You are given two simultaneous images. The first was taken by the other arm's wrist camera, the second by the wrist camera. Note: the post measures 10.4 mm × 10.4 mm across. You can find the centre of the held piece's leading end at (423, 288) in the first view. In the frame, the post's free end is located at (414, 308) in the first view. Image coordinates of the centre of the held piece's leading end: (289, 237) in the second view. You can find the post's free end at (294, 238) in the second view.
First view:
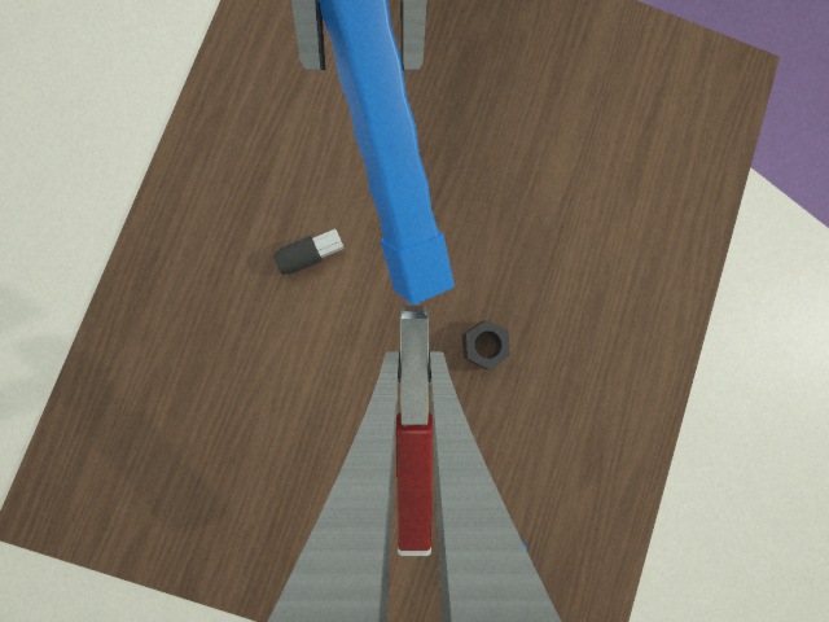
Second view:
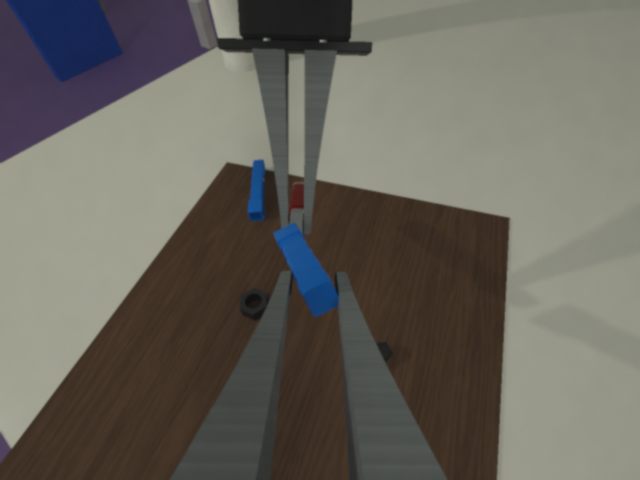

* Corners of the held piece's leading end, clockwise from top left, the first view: (393, 290), (433, 272), (455, 287), (412, 306)
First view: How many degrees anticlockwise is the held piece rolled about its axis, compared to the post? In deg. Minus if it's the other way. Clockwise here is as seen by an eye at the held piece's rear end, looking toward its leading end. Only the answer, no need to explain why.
+24
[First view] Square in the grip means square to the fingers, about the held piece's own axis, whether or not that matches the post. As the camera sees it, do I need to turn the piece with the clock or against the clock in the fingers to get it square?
with
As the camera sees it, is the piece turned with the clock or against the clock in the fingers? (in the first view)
against
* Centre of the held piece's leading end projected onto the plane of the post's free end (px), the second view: (290, 232)
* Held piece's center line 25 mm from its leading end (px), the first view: (406, 220)
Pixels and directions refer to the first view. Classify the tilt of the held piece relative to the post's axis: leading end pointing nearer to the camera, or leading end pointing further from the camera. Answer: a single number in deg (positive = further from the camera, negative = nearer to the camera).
+9
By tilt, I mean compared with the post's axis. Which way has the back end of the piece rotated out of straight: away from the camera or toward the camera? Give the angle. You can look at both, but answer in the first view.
Toward the camera, 9°
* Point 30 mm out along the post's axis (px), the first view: (414, 225)
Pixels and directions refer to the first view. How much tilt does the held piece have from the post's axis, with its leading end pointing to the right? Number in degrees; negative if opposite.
+13
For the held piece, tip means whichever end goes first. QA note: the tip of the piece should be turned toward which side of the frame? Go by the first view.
Left
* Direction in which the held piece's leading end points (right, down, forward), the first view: [0.23, 0.85, 0.48]
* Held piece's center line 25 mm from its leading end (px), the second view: (295, 249)
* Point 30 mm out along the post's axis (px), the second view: (291, 258)
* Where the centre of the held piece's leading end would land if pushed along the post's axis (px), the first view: (423, 313)
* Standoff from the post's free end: 9.0 mm
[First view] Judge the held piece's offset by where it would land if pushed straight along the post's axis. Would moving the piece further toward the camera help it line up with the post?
No
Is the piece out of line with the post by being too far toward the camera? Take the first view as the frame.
Yes
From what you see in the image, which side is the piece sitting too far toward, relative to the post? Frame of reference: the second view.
The left
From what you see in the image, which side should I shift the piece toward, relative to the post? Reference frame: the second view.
The right
